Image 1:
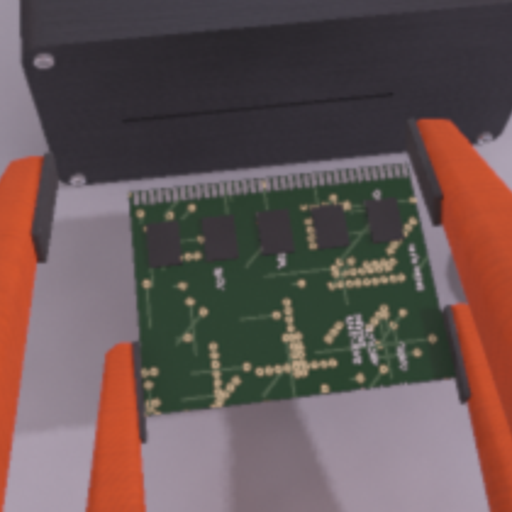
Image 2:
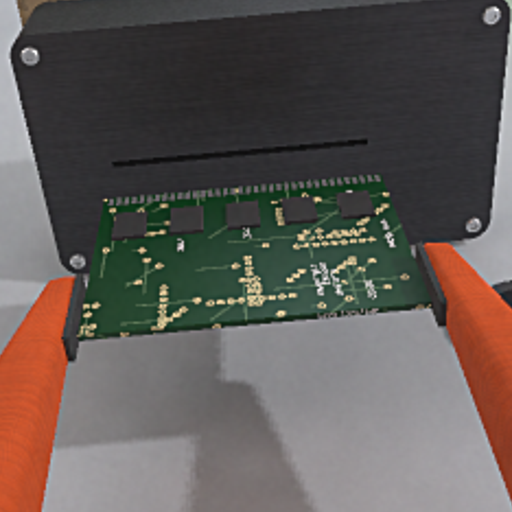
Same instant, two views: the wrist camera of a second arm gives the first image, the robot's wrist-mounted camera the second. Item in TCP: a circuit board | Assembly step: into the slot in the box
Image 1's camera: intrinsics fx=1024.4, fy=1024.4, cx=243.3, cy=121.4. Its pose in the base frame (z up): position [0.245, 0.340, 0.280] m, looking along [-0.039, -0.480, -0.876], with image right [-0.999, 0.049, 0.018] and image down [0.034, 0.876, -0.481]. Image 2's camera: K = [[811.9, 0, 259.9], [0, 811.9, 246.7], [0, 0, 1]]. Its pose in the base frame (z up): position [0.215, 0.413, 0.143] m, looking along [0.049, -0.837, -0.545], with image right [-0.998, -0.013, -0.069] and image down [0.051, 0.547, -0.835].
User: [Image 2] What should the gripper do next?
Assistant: It's lined up and straight, so push it straight in.
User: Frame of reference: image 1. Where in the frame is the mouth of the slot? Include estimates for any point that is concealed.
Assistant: (258, 107)
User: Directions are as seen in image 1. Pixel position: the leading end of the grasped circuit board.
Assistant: (269, 177)
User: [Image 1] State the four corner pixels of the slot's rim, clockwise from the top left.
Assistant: (126, 119), (388, 93), (387, 96), (127, 122)
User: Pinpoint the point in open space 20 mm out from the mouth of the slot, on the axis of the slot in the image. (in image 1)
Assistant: (268, 174)
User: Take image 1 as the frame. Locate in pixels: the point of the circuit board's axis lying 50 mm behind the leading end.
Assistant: (297, 367)
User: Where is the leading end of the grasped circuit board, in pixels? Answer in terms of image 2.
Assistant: (243, 188)
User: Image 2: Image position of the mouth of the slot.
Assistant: (240, 153)
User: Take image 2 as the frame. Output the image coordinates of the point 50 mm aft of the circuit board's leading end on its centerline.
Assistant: (253, 301)
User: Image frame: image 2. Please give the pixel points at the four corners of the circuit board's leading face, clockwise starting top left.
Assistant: (110, 198), (374, 174), (374, 179), (111, 203)
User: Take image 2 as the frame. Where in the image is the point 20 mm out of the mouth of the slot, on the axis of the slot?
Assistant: (243, 186)
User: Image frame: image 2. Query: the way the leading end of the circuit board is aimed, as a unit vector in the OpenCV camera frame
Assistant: [-0.06, -0.54, 0.84]
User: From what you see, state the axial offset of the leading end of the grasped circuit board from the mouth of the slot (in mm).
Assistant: 21 mm
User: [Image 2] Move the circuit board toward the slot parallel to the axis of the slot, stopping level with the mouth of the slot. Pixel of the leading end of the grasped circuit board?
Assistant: (240, 153)
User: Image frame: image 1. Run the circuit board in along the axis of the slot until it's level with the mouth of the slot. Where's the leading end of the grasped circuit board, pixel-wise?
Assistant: (258, 107)
